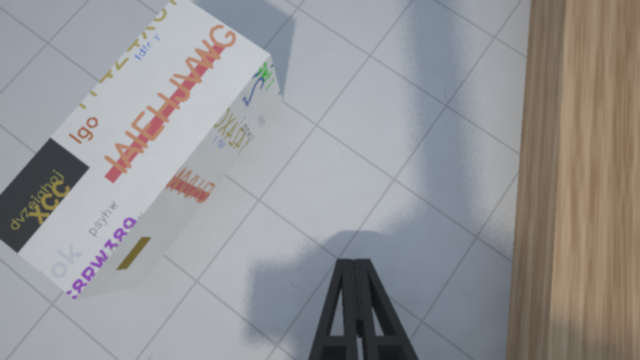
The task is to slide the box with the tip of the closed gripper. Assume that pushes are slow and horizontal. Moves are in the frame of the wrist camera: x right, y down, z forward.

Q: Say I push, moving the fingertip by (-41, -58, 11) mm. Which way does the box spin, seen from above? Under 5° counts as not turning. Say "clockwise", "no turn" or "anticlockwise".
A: anticlockwise

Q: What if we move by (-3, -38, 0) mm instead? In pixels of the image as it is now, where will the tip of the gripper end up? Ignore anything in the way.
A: (343, 148)

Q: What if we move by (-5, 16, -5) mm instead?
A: (338, 326)
